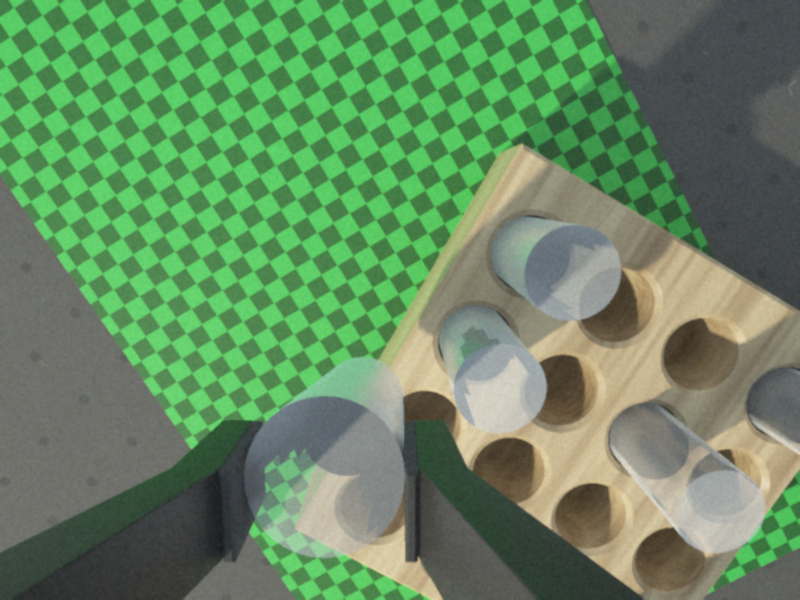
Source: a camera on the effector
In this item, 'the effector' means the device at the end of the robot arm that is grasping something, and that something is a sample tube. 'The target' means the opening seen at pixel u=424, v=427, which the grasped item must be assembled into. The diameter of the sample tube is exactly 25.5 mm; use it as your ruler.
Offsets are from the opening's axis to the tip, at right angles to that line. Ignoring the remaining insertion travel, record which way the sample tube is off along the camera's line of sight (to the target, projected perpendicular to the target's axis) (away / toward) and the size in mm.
Toward, 21.0 mm
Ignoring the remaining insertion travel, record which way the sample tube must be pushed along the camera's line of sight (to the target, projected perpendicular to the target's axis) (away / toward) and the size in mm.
Away, 21.0 mm
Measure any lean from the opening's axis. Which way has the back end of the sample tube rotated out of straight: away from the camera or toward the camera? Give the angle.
Toward the camera, 12°
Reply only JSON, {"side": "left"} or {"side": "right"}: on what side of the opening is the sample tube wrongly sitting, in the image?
{"side": "left"}
